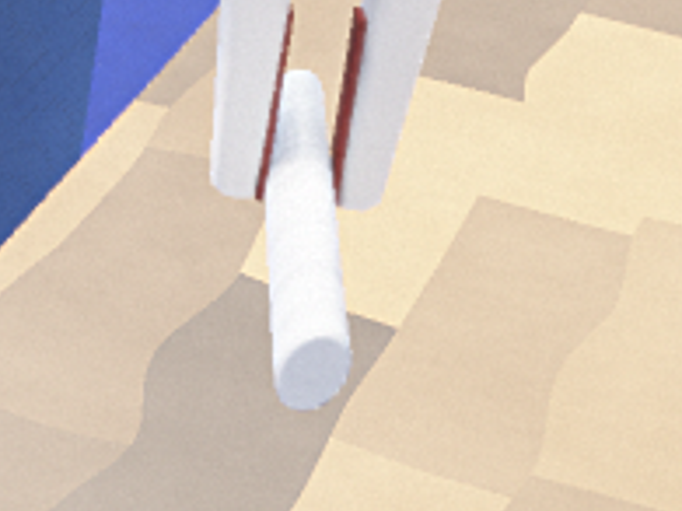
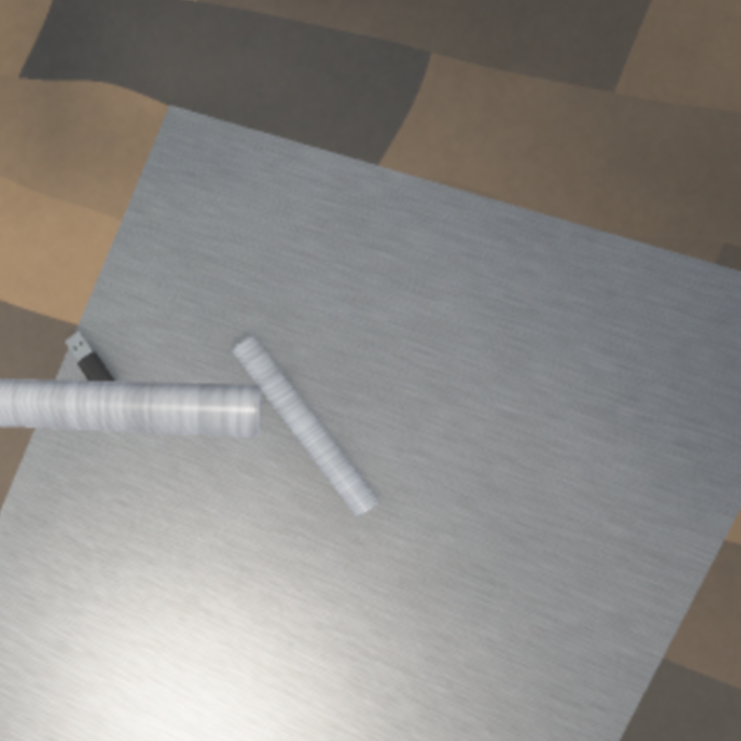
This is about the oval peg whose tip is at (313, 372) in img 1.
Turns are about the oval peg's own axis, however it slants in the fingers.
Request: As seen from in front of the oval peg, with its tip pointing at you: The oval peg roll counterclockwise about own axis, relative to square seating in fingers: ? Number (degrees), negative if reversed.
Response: -21
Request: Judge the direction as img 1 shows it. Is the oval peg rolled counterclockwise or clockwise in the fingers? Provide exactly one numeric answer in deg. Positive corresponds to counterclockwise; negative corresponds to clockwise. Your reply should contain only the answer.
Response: -21
